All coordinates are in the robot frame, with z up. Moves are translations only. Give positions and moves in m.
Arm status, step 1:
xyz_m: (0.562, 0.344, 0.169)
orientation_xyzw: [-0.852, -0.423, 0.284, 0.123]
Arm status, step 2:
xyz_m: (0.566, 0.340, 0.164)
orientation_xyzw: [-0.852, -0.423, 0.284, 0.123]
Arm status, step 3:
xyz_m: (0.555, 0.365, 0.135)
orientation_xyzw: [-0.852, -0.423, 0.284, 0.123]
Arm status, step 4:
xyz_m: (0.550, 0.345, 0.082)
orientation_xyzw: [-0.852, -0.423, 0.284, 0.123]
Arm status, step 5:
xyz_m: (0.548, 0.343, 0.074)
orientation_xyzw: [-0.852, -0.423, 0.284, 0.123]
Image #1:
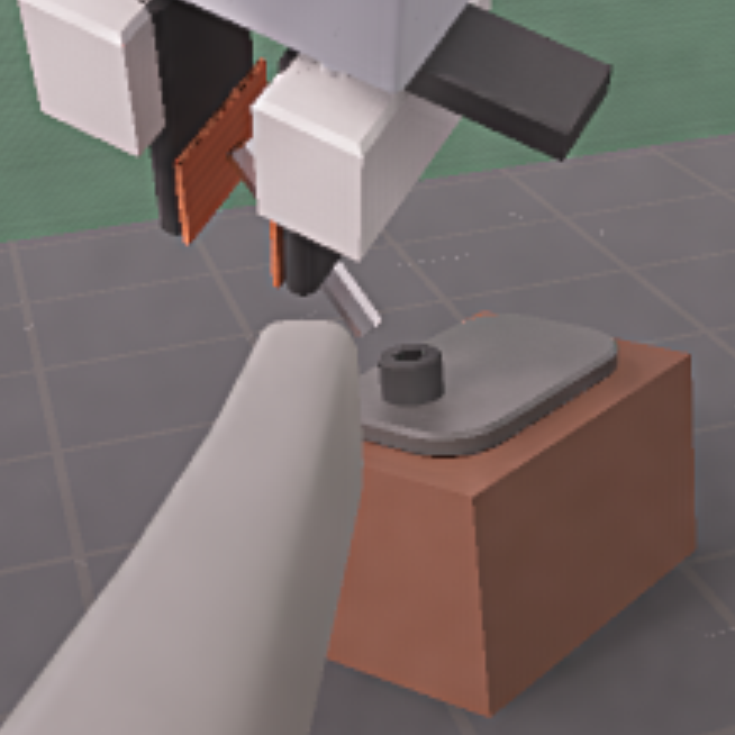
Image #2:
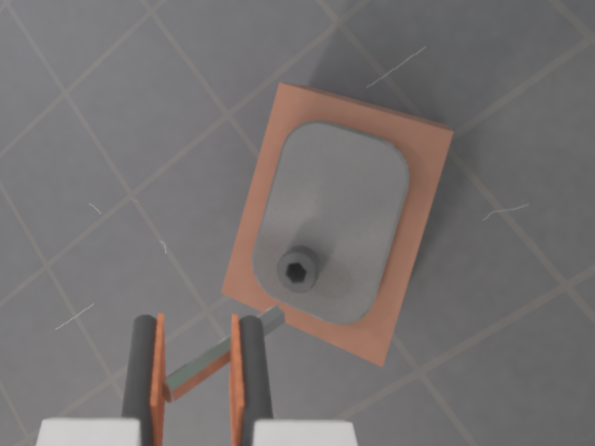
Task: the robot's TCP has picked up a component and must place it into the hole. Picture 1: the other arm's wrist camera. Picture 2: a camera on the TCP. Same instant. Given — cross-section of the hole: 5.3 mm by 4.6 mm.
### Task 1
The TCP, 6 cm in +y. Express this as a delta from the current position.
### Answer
(0.000, 0.060, 0.000)

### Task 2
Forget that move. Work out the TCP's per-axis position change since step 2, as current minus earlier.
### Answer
(-0.018, 0.003, -0.090)
